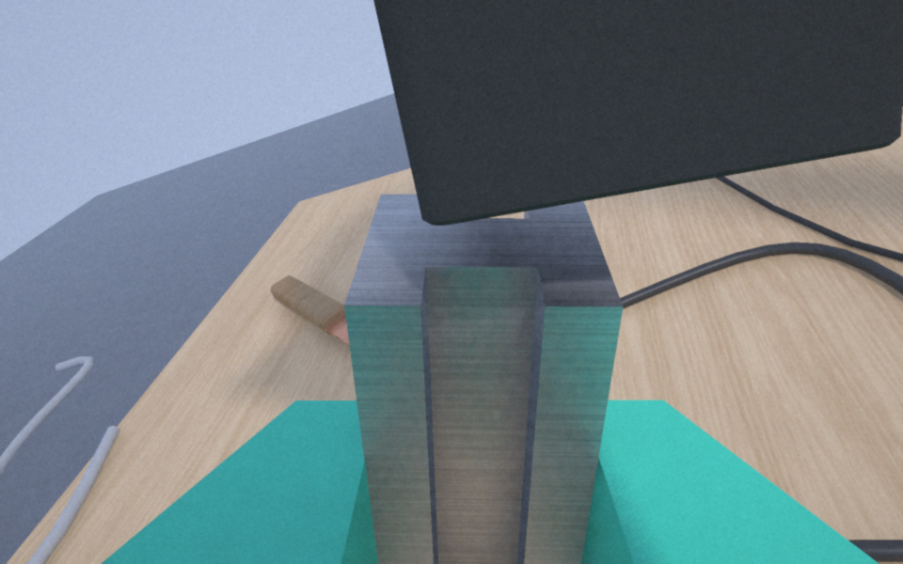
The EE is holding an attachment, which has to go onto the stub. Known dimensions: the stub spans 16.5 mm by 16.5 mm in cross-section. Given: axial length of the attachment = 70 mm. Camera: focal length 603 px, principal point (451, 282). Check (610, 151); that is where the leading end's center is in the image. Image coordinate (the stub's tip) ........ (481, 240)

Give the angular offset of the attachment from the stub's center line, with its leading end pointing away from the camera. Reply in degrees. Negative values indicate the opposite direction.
-10
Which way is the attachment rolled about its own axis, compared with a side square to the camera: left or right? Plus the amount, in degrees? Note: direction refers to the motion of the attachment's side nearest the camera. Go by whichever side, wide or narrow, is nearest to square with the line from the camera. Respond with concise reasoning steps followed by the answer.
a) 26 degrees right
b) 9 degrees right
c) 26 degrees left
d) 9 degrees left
Across its leading end, its midline runs from (438, 184) to (797, 117)
Square to the camera, that would run from (442, 178) to (809, 120)
So it's rolled about 9° right
Answer: b
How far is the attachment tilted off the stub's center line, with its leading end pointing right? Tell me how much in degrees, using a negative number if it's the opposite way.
12
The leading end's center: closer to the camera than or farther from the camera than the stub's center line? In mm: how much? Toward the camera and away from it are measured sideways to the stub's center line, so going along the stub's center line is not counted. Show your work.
Leading end at (610, 151), stub at (481, 240)
Gap along the axis ≈ 6.4 mm
Pushed straight on, it lands at (599, 238)
Its miss has a component of 9.6 px farther from the camera
Scale that way ≈ 6.55 px/mm
Offset = 9.6 / 6.55 = 1.5 mm
Answer: Farther, 1.5 mm
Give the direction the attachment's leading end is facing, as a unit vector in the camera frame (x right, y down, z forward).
[0.20, 0.92, 0.34]
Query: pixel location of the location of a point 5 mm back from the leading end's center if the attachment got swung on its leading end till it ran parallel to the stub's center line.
(621, 72)
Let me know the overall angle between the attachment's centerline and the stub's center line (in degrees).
15 degrees
